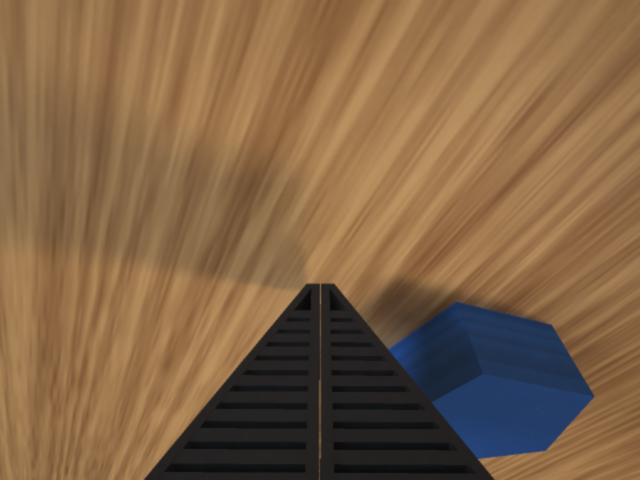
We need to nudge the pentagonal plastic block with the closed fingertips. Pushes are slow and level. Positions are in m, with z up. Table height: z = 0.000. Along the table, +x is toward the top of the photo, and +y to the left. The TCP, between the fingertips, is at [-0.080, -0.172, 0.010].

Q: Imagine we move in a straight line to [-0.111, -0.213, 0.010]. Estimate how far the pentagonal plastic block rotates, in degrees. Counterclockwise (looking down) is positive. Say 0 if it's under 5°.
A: 0
